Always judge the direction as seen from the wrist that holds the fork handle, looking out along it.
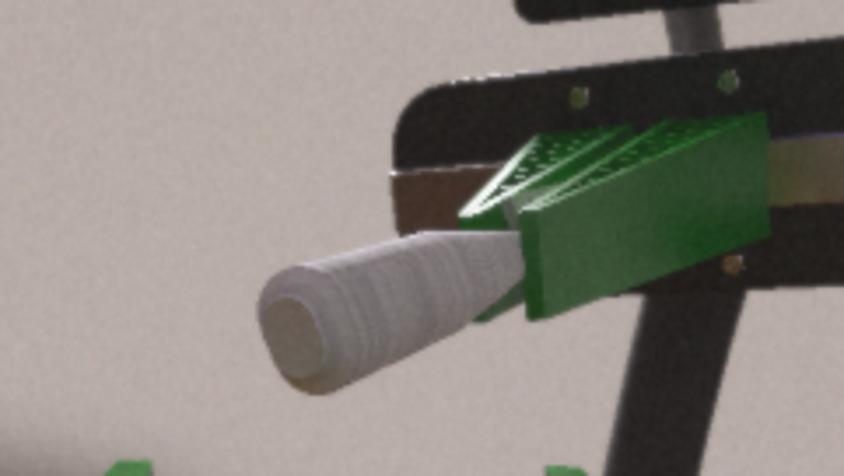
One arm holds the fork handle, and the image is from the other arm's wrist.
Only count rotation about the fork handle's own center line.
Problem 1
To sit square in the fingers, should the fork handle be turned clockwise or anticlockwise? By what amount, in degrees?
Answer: anticlockwise, 18 degrees
